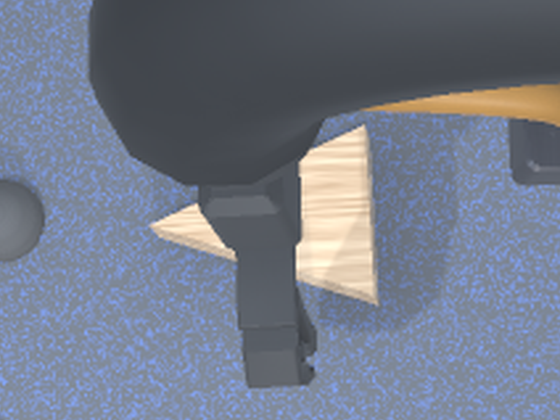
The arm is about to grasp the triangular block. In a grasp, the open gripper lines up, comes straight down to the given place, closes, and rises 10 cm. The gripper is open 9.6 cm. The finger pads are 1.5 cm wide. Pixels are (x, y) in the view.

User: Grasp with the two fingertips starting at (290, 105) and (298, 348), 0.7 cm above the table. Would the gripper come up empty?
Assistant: No
